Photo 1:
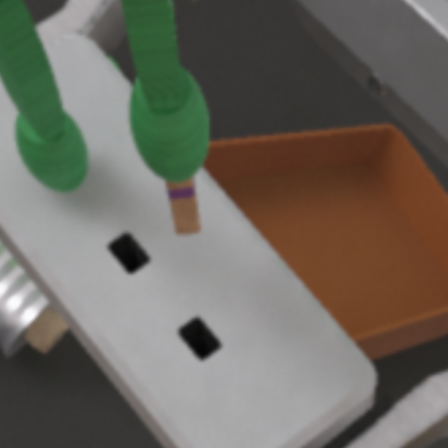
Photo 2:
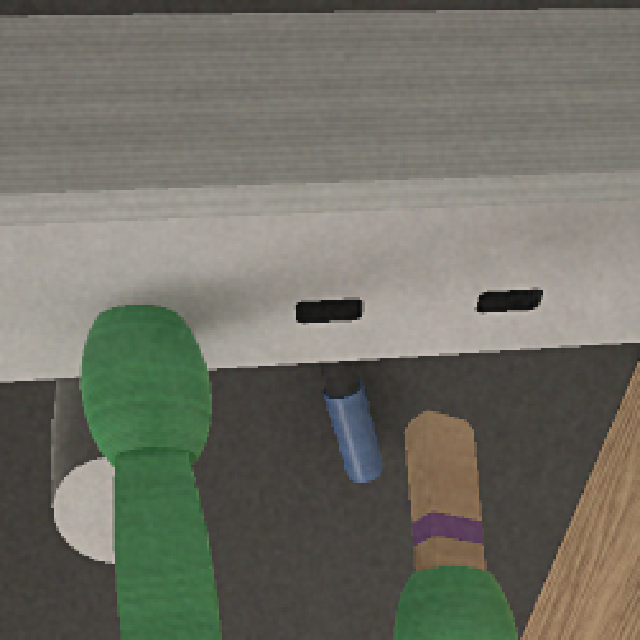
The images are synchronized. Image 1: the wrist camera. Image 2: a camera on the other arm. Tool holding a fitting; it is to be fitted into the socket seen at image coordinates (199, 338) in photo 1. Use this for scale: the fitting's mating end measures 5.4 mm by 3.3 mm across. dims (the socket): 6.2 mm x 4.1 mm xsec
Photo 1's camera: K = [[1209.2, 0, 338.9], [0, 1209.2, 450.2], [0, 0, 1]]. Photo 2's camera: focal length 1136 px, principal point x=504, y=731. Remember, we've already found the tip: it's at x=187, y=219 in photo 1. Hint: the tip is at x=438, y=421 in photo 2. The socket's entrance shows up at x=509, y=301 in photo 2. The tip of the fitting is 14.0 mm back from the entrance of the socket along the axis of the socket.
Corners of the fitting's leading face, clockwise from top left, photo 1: x=175, y=206, x=195, y=204, x=199, y=233, x=178, y=235
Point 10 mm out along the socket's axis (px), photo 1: x=193, y=309
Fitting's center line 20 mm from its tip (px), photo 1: x=170, y=126
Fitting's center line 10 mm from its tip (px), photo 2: x=447, y=532
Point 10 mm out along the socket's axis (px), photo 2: x=524, y=401
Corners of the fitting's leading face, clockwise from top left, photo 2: x=407, y=422, x=426, y=409, x=469, y=421, x=450, y=433
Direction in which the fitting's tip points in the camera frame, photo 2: [-0.09, -0.98, 0.16]
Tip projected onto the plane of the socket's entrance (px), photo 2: x=417, y=270
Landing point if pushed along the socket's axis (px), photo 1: x=196, y=266
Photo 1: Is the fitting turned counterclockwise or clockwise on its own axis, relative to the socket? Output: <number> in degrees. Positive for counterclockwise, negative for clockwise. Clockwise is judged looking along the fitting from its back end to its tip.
-31
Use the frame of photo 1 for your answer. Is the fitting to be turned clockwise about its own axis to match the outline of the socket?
No
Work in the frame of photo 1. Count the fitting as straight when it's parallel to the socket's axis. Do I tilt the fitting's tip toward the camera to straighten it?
No.
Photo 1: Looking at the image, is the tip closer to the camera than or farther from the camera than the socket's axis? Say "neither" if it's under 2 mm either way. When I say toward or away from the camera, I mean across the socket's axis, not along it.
Farther
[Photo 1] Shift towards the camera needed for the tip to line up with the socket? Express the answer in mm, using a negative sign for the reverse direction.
11.0
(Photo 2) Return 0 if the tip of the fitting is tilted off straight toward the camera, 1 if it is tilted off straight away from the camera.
1
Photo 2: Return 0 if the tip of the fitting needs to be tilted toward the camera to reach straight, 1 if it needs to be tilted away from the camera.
0
